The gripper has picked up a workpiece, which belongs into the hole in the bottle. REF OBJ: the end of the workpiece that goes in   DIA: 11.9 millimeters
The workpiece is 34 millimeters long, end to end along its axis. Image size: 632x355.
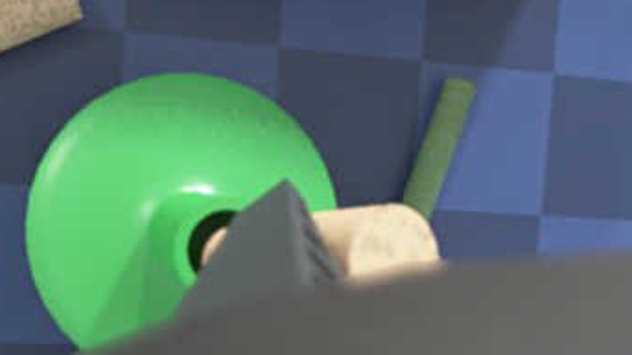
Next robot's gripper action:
Tilt the workpiece's rear end 20 deg left and 5 deg toward the bottom of the picture, pivoting on its tip. Shift the workpiece 1.0 mm right and 0.9 mm toward the top of the picture. Then slide it straight in.
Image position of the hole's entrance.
(227, 249)
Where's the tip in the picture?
(233, 262)
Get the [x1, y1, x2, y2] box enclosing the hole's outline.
[186, 209, 267, 290]
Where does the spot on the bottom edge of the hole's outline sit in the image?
(227, 290)
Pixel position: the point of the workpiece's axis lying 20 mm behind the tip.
(320, 262)
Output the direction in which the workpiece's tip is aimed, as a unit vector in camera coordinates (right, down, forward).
[-0.56, -0.01, 0.83]
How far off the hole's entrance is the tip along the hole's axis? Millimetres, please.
Unclear when looking along the axis: about 0 to 13 mm. A look from the side would help.
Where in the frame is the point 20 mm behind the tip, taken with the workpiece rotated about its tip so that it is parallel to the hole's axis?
(266, 279)
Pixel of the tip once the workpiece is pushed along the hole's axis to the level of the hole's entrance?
(220, 256)
